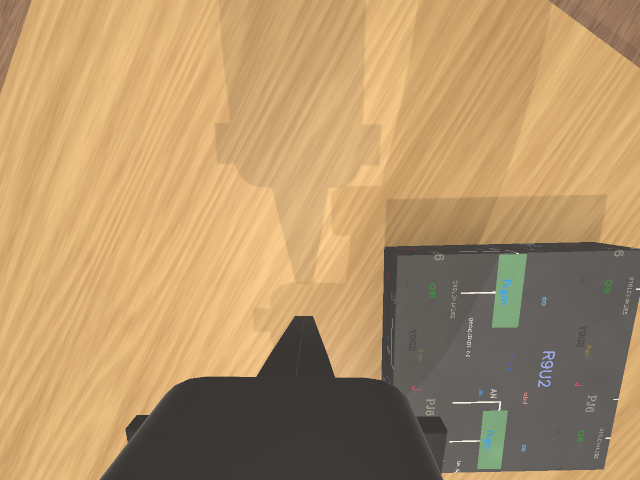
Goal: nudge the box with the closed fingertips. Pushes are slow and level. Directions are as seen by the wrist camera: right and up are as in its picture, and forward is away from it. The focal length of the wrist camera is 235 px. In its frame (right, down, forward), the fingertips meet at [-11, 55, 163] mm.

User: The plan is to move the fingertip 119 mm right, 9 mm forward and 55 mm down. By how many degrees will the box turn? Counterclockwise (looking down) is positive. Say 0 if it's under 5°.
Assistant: 17
